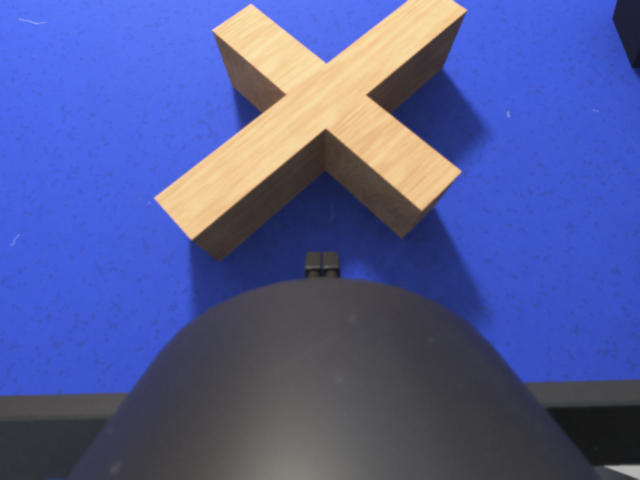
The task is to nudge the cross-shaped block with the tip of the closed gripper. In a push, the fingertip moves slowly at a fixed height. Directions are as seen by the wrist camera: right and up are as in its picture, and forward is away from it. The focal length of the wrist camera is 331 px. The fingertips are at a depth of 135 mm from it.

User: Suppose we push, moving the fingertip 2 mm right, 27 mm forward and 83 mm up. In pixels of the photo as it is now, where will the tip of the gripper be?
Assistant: (327, 95)

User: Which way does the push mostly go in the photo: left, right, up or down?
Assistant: up

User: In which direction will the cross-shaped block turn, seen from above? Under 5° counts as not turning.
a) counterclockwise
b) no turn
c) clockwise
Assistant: b

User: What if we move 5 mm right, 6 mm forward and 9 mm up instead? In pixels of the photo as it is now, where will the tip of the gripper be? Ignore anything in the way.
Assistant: (334, 248)

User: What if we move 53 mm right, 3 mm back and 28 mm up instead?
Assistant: (455, 200)
